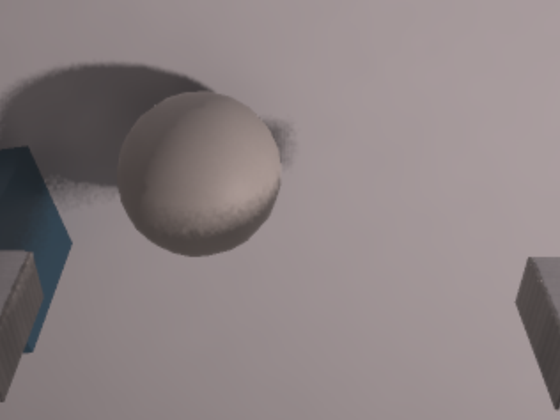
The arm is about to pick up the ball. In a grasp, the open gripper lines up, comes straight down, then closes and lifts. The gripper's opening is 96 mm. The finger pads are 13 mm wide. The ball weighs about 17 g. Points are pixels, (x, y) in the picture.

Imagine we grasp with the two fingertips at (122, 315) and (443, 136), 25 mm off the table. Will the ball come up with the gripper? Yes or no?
No
